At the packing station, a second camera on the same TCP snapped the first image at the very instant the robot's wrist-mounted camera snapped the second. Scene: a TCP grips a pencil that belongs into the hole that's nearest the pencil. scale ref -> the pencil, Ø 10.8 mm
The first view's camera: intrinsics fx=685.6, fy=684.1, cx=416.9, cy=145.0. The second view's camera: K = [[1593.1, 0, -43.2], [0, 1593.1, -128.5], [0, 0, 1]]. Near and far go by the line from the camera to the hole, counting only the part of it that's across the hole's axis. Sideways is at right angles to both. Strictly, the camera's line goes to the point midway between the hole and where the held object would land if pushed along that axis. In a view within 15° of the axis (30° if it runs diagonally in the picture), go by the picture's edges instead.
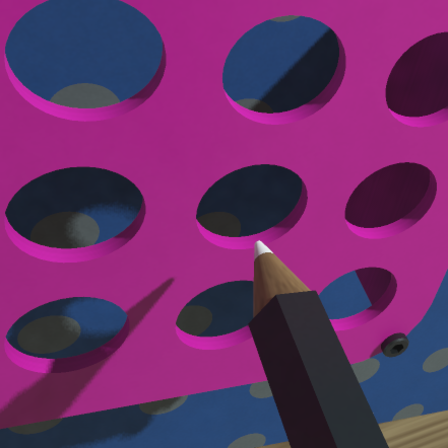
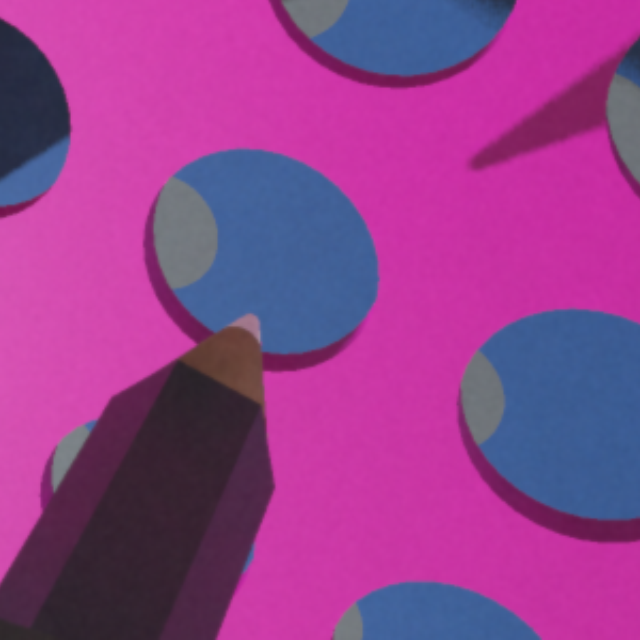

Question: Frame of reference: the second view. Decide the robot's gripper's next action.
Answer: Tilt the pencil's back end 2.6° to the near side, pivoting on its leading end. Then push it straight in.
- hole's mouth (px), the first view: (253, 208)
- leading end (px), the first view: (258, 243)
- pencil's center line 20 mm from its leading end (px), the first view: (300, 348)
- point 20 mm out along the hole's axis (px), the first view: (290, 304)
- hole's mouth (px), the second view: (257, 261)
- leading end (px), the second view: (251, 321)
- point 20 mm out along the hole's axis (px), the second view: (188, 395)
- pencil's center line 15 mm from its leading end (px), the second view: (191, 441)
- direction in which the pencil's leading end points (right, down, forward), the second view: [0.40, -0.23, 0.89]
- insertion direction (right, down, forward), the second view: [0.39, -0.19, 0.90]
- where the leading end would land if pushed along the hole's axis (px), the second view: (275, 272)
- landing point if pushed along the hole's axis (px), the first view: (244, 208)
